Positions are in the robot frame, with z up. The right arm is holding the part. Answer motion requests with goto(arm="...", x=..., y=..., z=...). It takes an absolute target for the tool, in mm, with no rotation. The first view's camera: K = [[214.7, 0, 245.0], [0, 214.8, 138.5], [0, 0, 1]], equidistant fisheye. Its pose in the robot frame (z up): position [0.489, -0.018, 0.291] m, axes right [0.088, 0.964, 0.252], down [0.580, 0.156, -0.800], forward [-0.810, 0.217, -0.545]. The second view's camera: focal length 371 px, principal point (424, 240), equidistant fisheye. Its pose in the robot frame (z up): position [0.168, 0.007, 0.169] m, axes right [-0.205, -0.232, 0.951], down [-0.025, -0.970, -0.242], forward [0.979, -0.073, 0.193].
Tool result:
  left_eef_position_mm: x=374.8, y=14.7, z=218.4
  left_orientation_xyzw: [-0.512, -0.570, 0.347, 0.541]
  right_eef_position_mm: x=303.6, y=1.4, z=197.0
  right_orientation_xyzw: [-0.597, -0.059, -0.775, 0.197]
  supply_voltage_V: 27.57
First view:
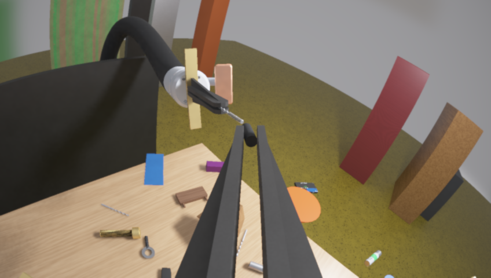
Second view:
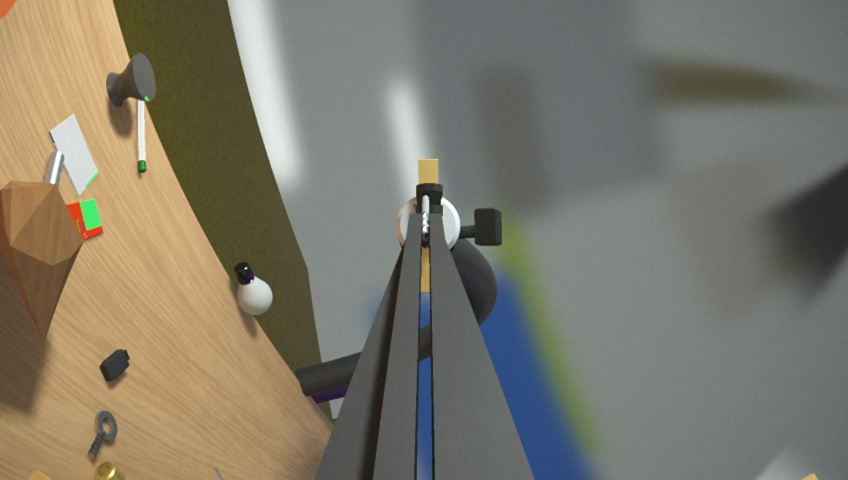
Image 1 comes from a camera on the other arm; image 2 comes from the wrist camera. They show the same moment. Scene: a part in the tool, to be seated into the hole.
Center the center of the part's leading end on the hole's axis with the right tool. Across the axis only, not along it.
goto(arm="right", x=303.5, y=2.5, z=197.2)
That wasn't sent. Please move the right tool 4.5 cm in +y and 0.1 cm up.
goto(arm="right", x=303.6, y=46.4, z=198.0)
